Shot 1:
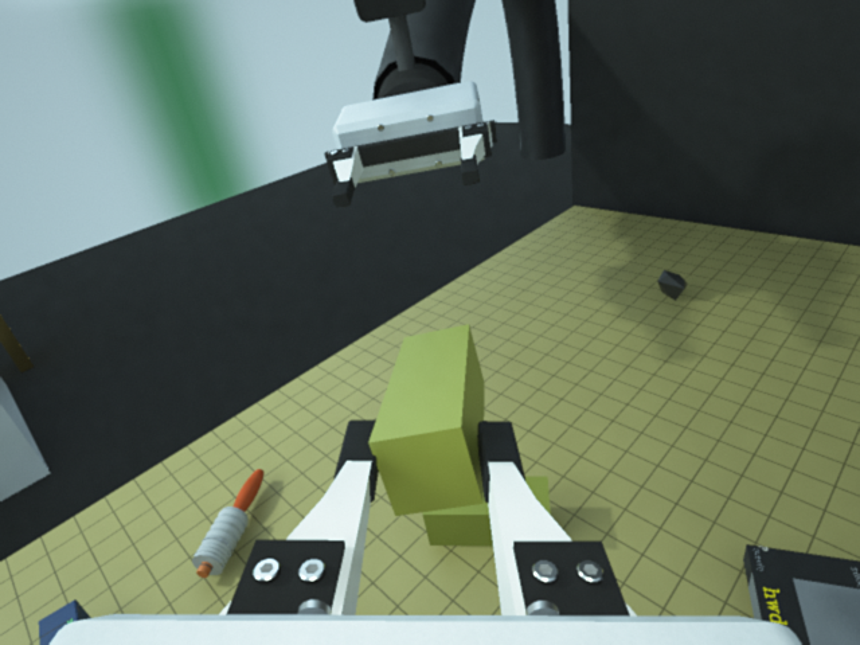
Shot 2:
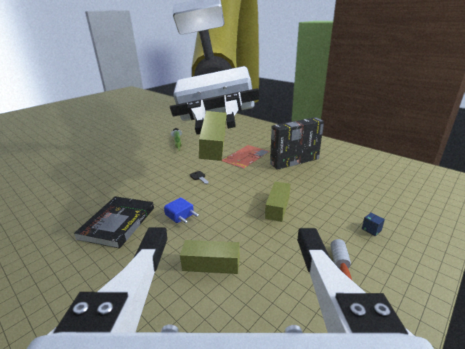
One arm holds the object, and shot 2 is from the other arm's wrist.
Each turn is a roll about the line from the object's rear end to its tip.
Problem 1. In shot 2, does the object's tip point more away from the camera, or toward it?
toward
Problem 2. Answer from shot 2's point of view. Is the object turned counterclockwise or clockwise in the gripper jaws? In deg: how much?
clockwise, 15°
